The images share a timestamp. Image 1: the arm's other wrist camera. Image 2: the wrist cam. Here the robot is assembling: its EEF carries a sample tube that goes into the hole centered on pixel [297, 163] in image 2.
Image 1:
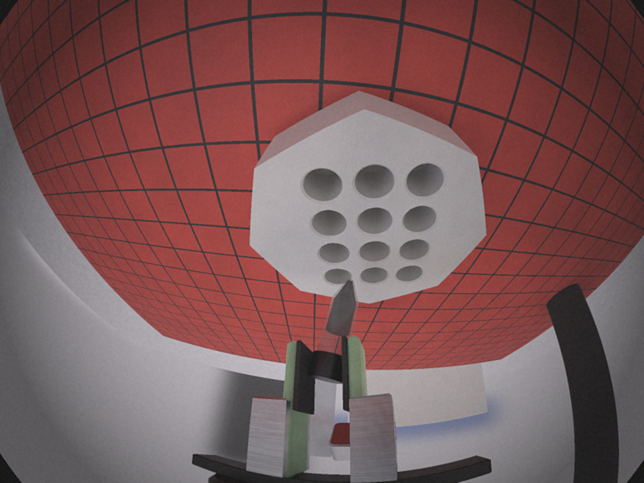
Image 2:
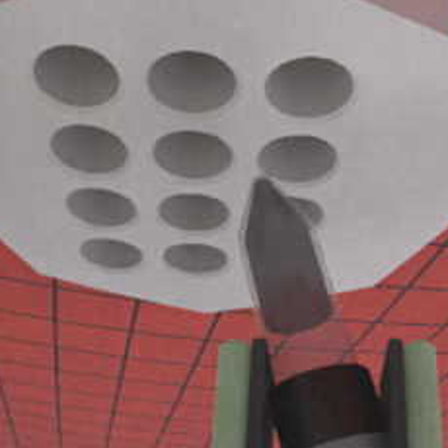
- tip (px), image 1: [350, 280]
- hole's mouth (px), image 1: [334, 254]
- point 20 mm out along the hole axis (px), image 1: [332, 285]
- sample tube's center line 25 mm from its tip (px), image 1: [339, 323]
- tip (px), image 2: [261, 179]
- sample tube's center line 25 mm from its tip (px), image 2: [292, 293]
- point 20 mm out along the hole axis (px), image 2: [301, 246]
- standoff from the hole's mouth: 10.8 mm
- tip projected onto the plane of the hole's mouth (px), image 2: [260, 134]
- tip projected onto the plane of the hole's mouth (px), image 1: [350, 264]
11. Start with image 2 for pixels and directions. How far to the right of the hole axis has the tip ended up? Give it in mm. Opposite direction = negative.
-7.2
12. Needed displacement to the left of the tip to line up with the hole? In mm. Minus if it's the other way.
-7.2
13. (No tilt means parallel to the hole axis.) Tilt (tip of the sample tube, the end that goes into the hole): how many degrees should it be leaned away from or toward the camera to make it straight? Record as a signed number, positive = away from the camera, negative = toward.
-2°
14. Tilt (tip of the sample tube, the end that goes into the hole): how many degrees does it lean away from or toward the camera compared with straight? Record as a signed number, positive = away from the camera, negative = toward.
2°
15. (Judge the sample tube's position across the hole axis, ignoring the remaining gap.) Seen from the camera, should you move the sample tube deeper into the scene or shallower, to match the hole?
Deeper
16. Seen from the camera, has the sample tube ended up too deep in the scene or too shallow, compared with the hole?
Too shallow
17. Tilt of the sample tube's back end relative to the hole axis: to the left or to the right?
right
